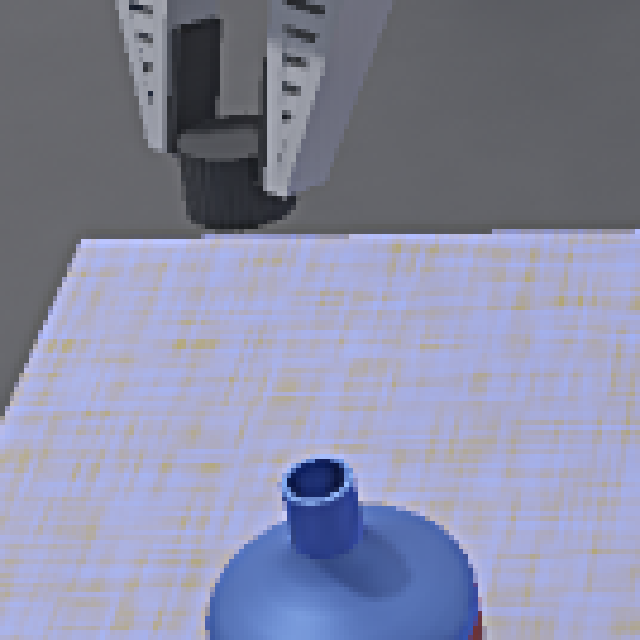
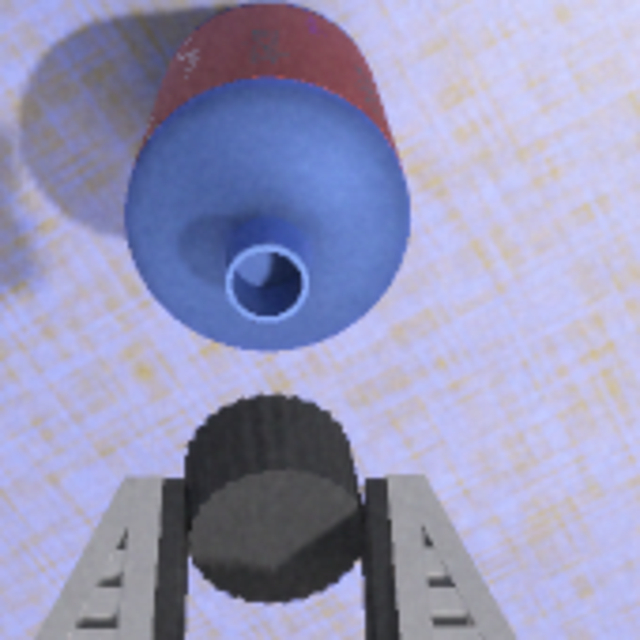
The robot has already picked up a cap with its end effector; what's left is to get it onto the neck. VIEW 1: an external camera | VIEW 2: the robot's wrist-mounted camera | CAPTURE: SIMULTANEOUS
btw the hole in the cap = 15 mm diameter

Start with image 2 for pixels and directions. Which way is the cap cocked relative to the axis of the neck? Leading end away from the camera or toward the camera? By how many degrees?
toward, 8°
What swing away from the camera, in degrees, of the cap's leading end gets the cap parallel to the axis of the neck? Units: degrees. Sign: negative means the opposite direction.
8
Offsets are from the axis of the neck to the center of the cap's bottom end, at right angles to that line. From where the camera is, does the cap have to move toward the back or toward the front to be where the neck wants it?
back
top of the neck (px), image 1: (317, 479)
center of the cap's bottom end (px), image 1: (242, 206)
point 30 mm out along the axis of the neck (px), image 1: (293, 357)
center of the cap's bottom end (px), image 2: (268, 462)
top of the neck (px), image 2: (267, 284)
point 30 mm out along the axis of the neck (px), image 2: (266, 361)
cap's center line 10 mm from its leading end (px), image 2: (274, 516)
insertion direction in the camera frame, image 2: [0.01, -0.49, 0.87]
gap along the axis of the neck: 67.7 mm
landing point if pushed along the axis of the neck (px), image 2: (269, 258)
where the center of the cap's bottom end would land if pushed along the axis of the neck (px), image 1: (299, 492)
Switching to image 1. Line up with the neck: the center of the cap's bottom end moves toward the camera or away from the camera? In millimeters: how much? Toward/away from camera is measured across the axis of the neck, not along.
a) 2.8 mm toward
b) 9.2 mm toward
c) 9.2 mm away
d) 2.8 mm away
d
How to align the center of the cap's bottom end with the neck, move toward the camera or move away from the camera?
away
